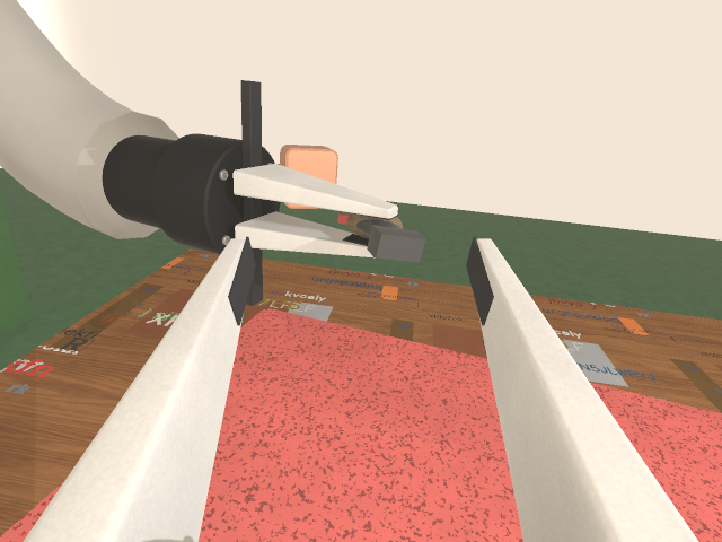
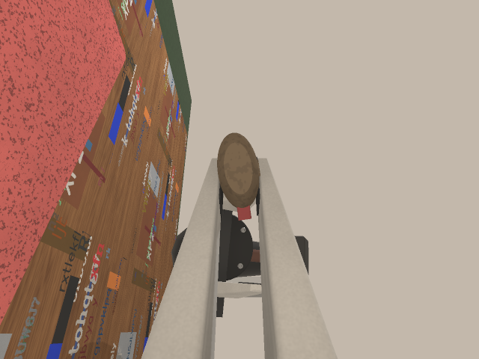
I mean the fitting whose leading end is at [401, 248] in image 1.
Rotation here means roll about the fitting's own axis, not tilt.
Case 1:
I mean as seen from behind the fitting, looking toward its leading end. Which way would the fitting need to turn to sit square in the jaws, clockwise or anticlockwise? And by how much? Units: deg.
8° clockwise
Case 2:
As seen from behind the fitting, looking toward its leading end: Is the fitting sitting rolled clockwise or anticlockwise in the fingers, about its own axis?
Anticlockwise
